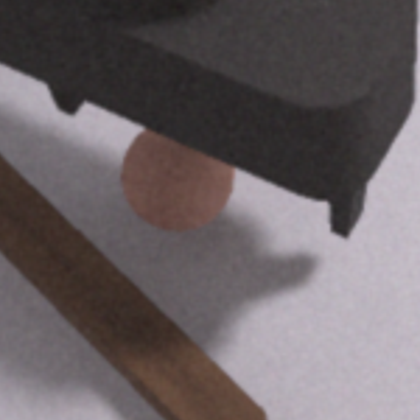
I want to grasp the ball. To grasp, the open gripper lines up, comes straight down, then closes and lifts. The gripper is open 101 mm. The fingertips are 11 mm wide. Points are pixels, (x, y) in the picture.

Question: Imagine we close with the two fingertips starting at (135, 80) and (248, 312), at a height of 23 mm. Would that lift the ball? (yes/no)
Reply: yes
